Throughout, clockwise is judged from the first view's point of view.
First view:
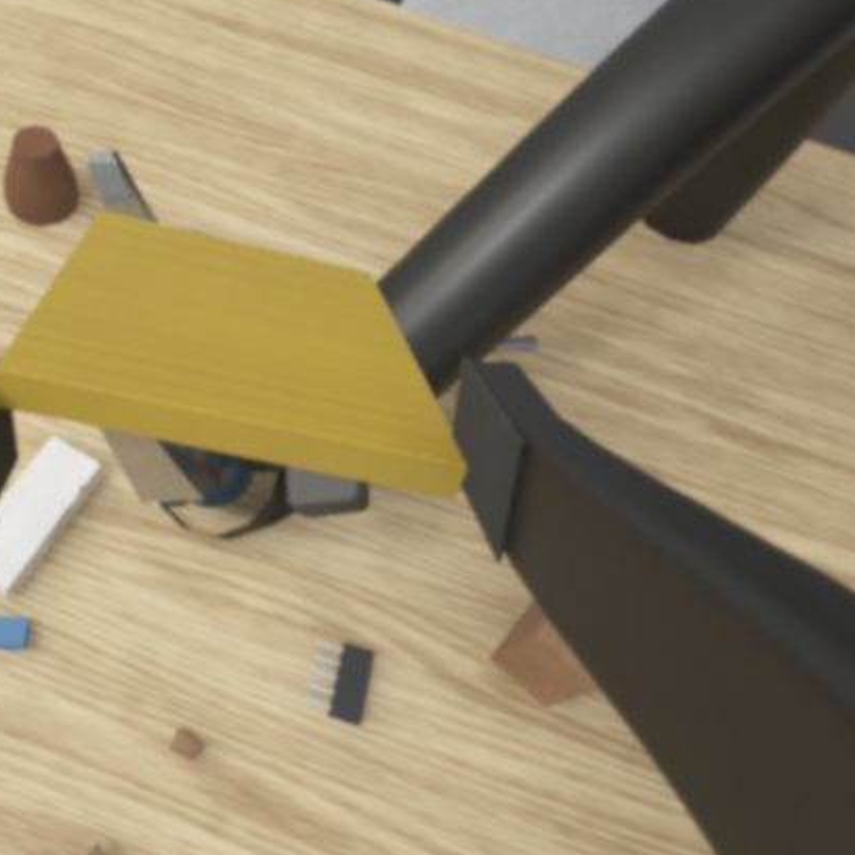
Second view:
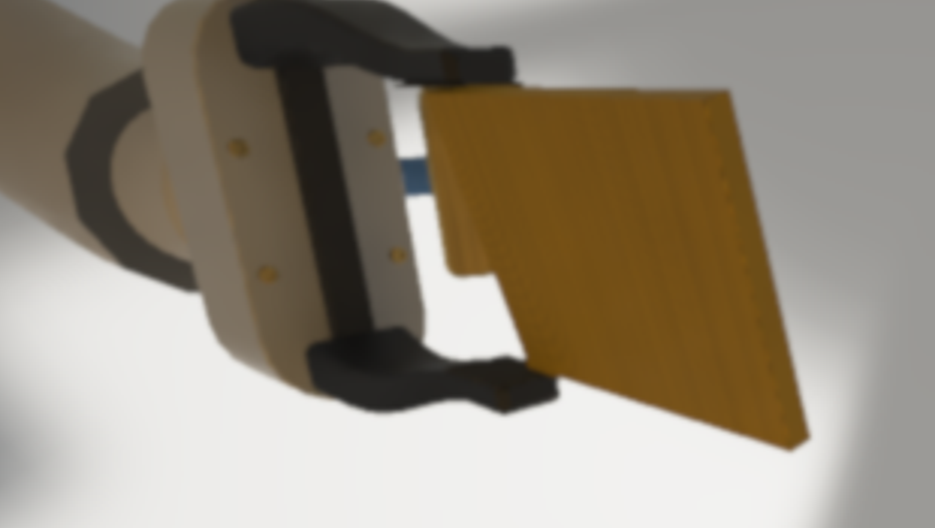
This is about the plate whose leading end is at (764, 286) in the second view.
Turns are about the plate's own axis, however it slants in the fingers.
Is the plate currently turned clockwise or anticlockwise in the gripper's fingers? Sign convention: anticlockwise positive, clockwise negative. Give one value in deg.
-13
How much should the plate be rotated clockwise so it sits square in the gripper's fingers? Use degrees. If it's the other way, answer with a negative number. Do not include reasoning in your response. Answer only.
-13
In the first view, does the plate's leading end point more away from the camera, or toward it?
away
